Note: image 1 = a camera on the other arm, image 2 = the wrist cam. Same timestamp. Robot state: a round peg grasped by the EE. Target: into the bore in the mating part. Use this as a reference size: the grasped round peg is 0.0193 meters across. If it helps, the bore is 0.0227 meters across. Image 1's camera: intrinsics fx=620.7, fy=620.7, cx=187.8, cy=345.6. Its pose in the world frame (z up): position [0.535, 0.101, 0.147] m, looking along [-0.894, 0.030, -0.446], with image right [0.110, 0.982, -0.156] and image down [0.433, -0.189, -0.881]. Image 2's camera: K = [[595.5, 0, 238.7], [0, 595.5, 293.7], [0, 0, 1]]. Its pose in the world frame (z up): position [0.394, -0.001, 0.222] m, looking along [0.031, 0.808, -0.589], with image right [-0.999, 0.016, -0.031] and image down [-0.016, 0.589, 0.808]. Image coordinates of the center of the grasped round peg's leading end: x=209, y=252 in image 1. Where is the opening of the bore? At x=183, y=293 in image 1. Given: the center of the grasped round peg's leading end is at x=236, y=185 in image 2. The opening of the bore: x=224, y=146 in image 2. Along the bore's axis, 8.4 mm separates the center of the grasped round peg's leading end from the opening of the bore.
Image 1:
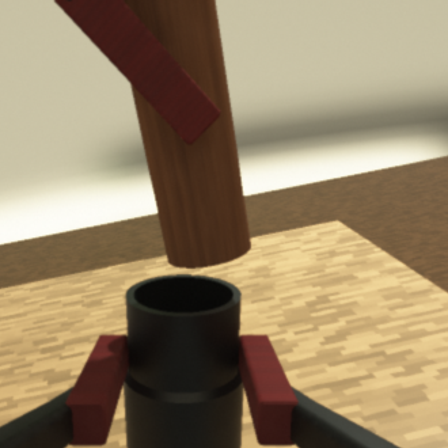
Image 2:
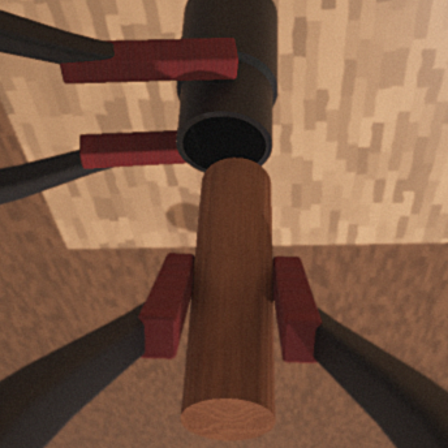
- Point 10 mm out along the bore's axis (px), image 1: x=183, y=250
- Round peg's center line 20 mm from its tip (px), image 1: x=193, y=163
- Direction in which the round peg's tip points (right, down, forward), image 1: [0.18, 0.88, 0.44]
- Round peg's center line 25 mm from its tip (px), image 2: x=233, y=253
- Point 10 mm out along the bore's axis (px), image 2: x=222, y=175
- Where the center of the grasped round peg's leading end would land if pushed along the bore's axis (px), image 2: x=237, y=161
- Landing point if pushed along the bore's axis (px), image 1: x=208, y=287
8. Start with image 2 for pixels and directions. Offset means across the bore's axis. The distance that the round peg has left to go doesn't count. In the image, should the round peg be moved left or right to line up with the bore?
Left
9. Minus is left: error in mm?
3.7 mm
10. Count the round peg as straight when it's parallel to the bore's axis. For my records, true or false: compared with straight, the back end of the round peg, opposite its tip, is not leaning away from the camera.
True
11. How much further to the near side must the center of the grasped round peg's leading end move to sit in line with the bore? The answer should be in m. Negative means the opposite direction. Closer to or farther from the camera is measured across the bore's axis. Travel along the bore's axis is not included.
0.0060
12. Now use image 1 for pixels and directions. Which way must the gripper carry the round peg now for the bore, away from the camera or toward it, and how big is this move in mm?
Toward the camera, 4.1 mm.
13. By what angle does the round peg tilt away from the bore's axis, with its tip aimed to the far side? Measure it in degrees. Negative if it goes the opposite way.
0.8
